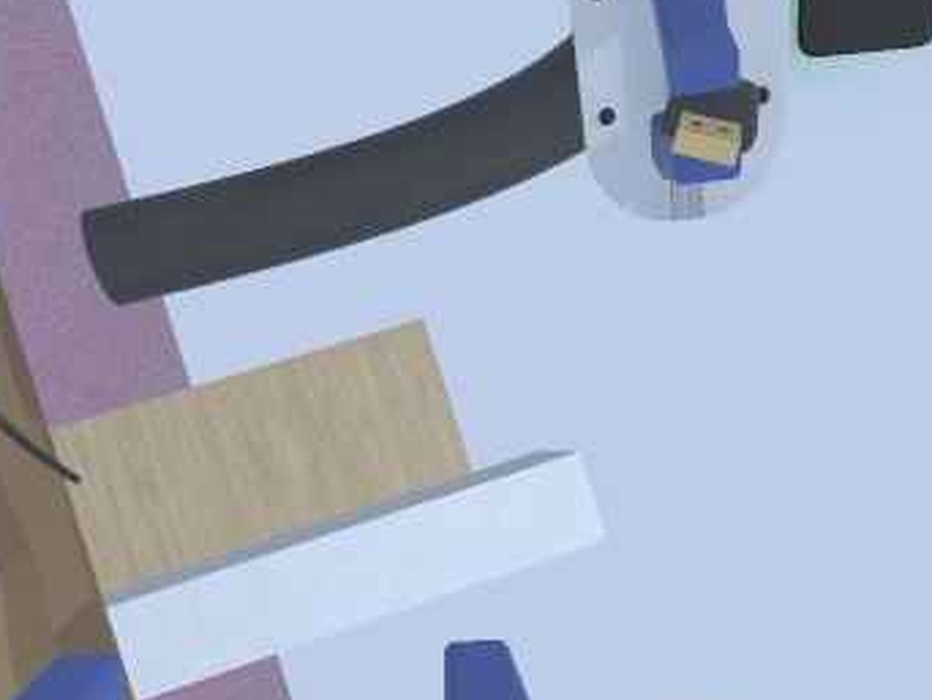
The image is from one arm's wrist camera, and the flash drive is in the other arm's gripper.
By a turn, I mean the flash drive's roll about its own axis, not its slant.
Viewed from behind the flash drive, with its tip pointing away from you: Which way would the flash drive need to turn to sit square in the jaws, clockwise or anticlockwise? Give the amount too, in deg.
Clockwise, 18°

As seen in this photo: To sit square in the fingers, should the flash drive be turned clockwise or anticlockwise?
Anticlockwise

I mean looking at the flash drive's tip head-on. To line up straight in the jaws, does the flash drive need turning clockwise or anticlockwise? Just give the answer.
Anticlockwise

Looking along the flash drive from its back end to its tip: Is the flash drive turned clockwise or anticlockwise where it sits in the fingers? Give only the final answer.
Anticlockwise
